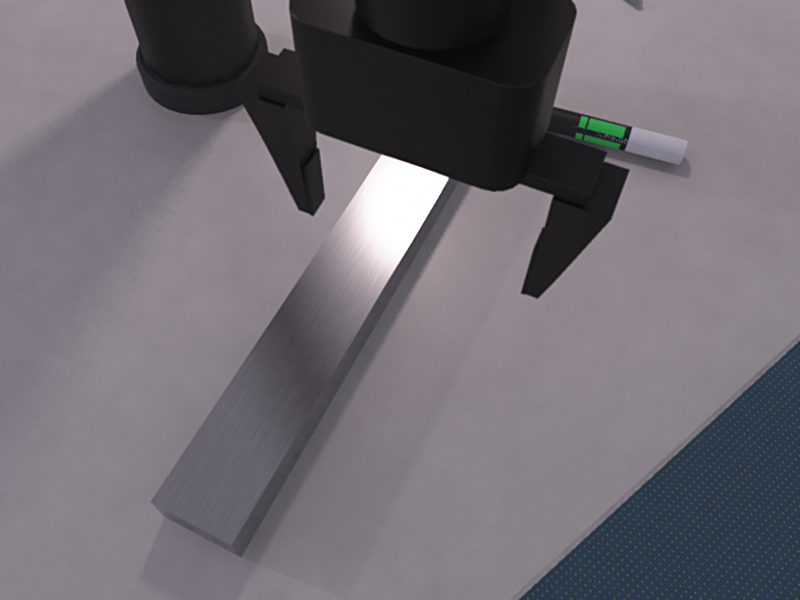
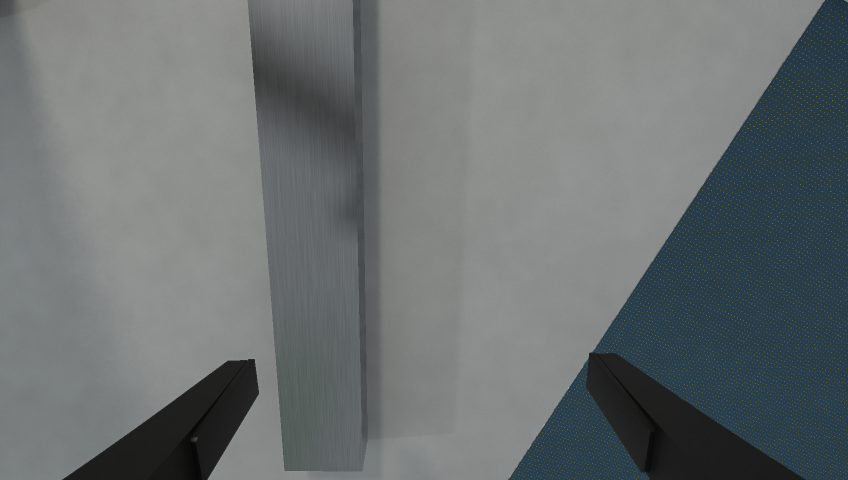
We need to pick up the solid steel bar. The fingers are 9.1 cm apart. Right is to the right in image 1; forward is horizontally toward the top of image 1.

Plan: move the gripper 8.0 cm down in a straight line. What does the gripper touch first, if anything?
Nothing
